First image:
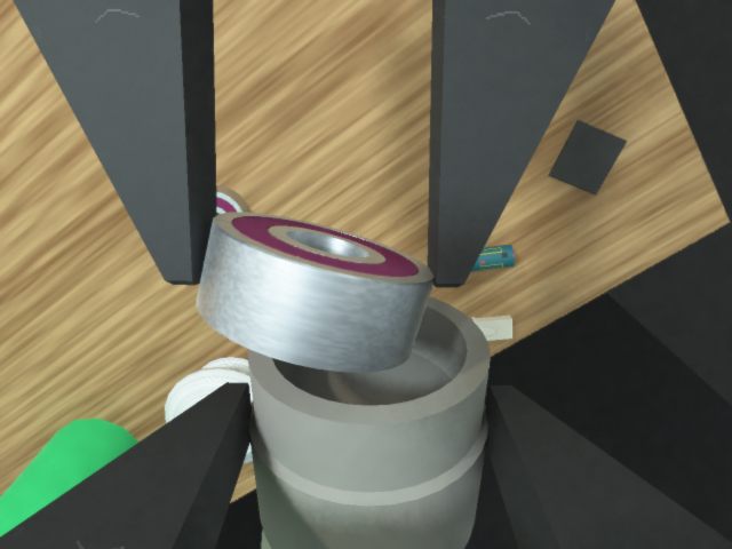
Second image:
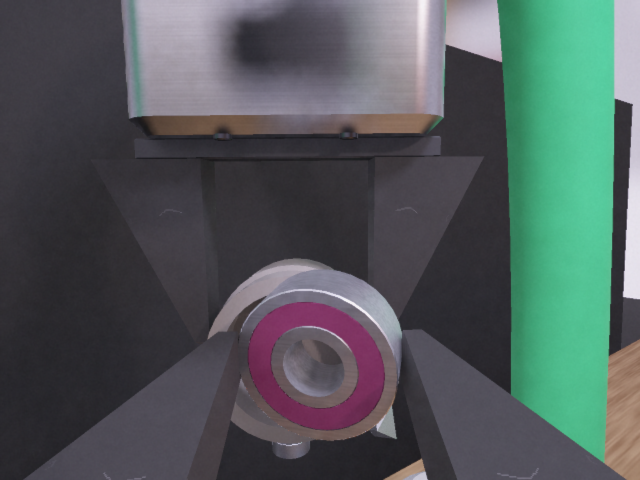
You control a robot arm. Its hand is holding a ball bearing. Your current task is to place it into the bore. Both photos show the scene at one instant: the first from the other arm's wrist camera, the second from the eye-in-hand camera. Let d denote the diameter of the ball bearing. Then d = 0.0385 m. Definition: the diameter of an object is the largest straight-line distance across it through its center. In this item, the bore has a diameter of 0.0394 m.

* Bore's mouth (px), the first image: (368, 340)
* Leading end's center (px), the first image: (308, 319)
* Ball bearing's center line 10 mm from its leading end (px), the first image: (322, 266)
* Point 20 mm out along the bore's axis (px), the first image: (369, 249)
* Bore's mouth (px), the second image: (289, 360)
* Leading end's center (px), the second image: (328, 339)
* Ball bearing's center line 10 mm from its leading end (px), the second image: (318, 359)
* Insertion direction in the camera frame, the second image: [0.00, -0.04, 1.00]
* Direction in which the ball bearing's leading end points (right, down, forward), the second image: [0.26, -0.24, 0.94]
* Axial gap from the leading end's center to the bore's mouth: 10.1 mm
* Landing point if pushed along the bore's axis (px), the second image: (327, 329)
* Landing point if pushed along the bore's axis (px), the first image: (310, 365)
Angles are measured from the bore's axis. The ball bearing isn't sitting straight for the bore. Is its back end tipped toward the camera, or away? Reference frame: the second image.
Away
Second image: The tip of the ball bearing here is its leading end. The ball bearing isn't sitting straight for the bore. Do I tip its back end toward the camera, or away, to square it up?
Toward
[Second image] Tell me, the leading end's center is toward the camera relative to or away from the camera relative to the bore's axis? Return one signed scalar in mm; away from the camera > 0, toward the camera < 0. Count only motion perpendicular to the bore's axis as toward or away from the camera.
-9.8
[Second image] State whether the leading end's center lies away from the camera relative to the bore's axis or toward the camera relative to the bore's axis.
Toward
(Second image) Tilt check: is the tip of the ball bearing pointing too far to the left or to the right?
right
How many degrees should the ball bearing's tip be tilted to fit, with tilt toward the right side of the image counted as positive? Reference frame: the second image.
-14°
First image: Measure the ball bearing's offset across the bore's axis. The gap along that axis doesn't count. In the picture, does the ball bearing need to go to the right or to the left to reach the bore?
It needs to go to the right.
